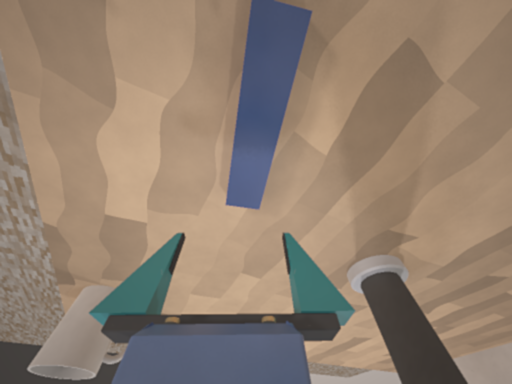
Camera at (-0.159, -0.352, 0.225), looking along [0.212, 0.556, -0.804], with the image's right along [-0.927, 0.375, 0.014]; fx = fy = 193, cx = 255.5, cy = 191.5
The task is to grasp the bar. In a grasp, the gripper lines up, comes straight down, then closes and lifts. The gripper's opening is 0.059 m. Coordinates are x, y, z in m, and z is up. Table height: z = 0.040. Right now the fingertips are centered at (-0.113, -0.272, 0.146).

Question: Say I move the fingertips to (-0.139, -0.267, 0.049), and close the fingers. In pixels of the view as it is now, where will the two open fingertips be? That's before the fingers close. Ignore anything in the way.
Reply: (237, 156) and (296, 157)

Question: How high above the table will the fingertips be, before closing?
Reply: 0.009 m

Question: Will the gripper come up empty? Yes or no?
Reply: Yes
